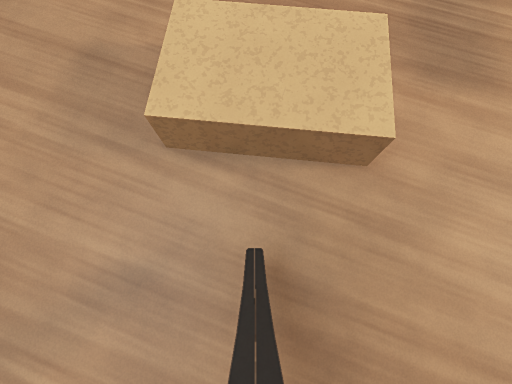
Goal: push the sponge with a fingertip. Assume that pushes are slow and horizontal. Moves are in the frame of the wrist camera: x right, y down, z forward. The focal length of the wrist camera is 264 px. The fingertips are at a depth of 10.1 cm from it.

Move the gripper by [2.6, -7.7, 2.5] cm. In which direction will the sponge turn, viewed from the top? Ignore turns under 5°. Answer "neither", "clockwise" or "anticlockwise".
anticlockwise
